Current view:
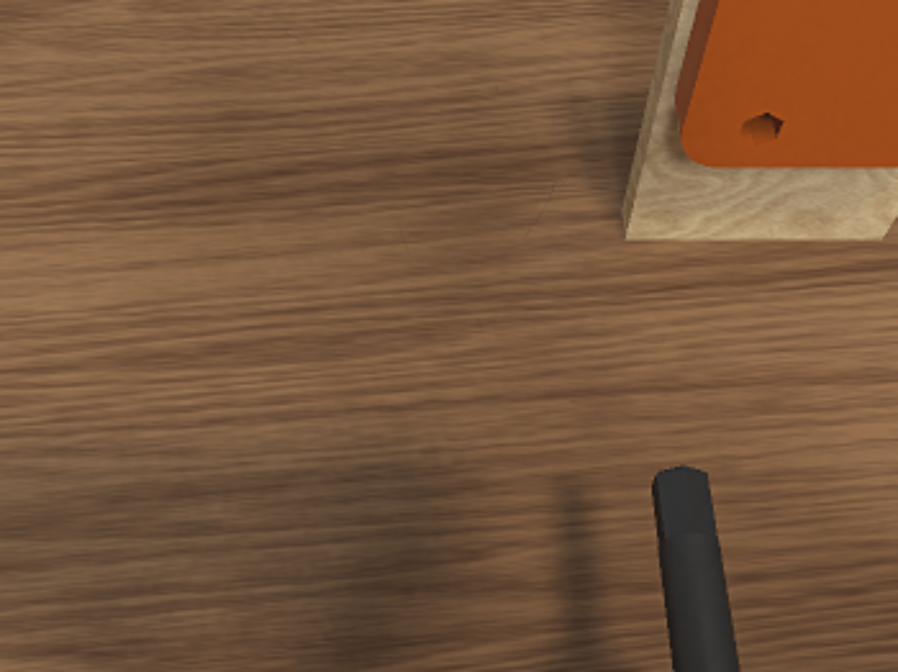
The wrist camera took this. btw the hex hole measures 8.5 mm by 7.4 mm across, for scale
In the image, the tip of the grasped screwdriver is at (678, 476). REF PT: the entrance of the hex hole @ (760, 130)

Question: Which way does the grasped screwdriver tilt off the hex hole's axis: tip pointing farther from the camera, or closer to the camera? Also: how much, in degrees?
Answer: farther, 2°
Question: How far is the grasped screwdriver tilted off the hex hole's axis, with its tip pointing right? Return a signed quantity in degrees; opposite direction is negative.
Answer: -1
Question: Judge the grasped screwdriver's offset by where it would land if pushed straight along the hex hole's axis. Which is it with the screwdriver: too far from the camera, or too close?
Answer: Too close to the camera, 16.3 mm.
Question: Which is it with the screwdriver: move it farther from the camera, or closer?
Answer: Move it farther from the camera, 16.3 mm.
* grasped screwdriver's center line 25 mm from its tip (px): (704, 657)
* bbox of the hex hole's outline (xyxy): [738, 113, 782, 146]
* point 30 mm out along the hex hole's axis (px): (787, 259)
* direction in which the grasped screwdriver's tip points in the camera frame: [-0.01, -0.87, 0.49]
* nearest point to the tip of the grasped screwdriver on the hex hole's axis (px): (837, 498)
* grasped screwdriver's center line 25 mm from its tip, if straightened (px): (700, 658)
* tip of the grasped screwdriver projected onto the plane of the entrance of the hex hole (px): (632, 95)
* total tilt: 2°
